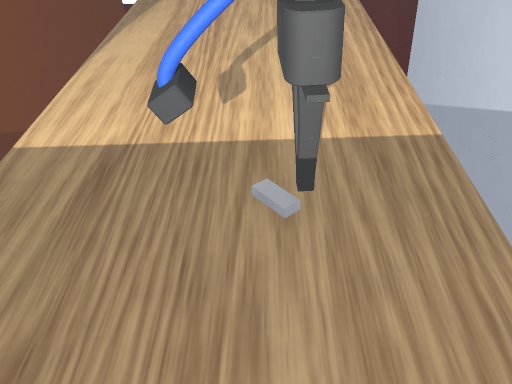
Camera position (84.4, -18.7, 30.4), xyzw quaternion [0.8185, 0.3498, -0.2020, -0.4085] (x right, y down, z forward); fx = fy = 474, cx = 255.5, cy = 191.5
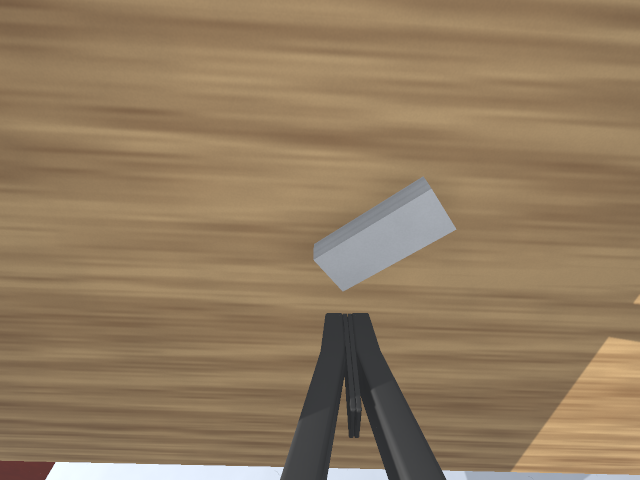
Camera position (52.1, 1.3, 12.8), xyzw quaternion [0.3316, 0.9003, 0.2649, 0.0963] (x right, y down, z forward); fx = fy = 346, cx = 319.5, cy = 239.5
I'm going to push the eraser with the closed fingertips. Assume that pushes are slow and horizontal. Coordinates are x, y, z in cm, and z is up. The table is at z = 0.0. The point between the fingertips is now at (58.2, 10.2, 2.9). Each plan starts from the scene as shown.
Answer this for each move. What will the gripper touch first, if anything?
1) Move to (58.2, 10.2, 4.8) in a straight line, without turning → Nothing
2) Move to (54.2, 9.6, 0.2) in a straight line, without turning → The eraser
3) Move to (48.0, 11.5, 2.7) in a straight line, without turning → Nothing
